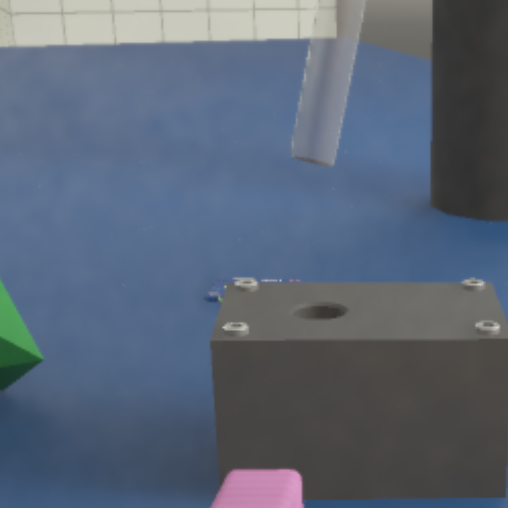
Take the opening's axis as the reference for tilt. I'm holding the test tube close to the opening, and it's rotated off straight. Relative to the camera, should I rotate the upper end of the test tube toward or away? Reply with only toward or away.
toward
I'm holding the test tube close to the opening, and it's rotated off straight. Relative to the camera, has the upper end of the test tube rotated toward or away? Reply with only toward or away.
away
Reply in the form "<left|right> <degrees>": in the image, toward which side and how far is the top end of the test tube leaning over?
right 12.4
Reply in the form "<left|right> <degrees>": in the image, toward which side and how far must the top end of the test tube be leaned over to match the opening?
left 12.4
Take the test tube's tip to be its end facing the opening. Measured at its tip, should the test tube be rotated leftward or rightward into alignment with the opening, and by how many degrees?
Rightward, 12.4°
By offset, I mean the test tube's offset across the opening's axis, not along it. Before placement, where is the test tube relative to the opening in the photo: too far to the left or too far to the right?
It's too far to the left.
